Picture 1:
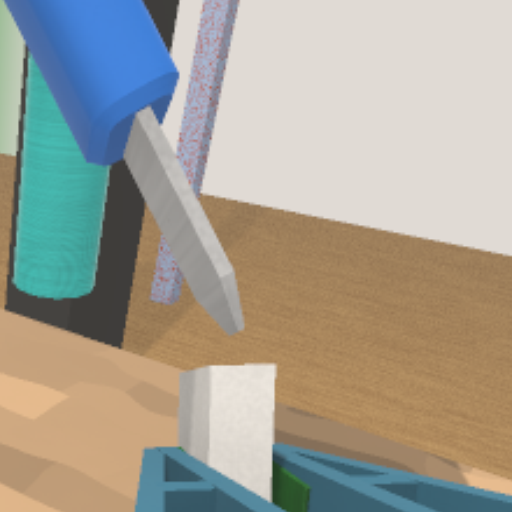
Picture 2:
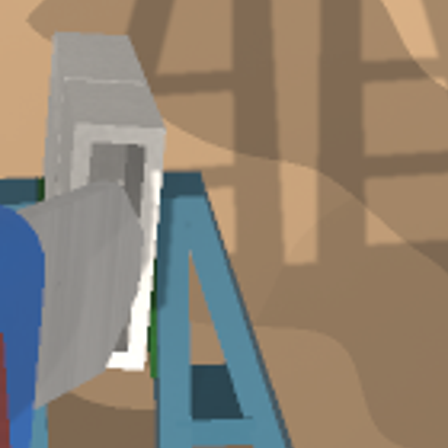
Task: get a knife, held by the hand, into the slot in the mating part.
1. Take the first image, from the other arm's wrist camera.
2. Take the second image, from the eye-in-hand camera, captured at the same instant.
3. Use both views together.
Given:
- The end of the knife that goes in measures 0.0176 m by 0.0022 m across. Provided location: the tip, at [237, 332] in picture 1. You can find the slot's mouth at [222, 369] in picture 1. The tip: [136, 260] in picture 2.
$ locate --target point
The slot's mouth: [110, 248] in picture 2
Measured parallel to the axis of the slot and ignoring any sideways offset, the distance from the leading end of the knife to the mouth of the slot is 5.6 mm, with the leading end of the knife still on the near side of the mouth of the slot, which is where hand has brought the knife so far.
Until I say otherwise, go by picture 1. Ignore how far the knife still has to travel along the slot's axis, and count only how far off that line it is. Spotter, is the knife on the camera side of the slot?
No

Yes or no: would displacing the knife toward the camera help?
Yes

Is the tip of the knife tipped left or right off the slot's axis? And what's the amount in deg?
right, 27.0°

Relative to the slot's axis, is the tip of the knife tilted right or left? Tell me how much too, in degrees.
right, 27.0°

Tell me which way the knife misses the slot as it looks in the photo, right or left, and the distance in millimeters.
Right, 2 millimeters

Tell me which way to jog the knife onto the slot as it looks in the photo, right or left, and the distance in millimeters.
Left, 2 millimeters

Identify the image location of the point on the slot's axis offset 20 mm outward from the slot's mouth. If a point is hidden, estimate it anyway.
[226, 236]

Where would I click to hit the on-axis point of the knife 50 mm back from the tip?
[88, 41]

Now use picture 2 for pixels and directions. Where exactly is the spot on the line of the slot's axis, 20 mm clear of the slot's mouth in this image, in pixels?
[124, 307]

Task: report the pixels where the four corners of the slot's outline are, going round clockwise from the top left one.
[91, 141], [146, 145], [128, 352], [74, 348]

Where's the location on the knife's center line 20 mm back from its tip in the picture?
[46, 302]

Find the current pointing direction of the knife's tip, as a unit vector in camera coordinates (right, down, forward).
[0.45, -0.16, 0.88]

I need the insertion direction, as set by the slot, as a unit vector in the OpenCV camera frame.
[-0.01, -0.25, 0.97]

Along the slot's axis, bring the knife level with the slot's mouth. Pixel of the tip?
[132, 245]

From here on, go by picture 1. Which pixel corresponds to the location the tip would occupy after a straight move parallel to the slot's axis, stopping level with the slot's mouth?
[235, 369]
